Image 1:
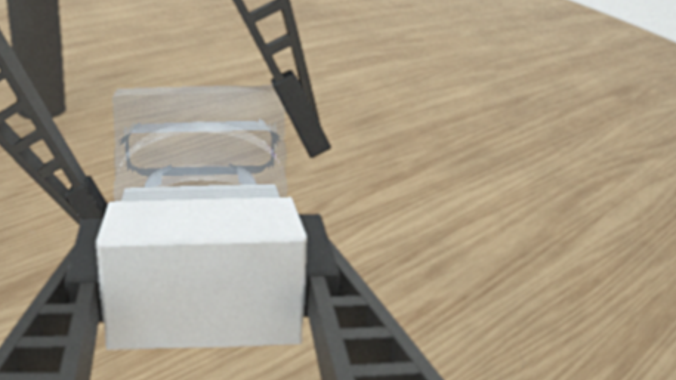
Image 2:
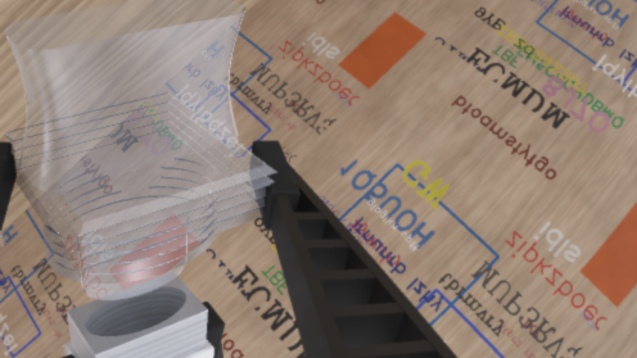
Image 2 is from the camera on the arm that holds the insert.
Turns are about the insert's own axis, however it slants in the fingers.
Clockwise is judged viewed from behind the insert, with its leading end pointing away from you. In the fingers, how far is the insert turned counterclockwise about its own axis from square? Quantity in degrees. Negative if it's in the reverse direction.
27

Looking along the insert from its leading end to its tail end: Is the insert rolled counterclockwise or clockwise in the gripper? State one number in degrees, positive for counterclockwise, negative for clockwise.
-27

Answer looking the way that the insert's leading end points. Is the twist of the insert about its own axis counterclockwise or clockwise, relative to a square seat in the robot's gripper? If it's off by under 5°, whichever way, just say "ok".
Counterclockwise

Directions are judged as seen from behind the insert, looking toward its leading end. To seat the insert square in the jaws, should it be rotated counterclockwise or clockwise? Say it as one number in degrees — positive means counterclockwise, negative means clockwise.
-27
